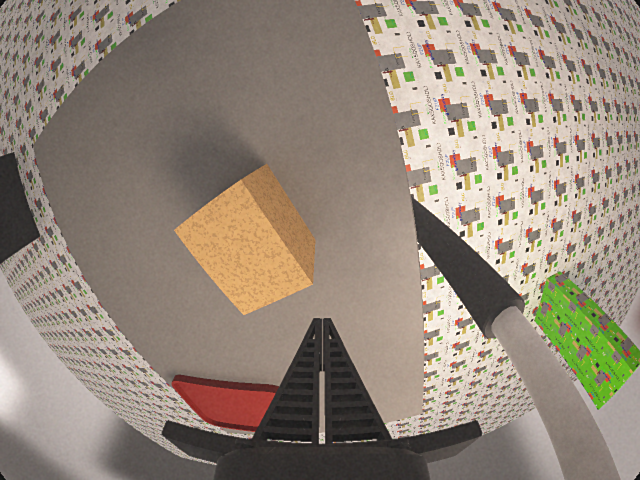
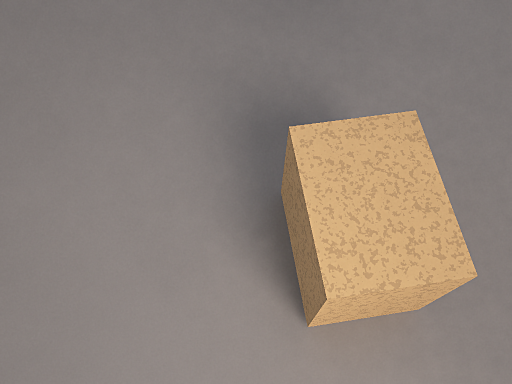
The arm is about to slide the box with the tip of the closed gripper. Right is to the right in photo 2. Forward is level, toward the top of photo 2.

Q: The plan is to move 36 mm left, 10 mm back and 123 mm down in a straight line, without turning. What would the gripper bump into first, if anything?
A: The box
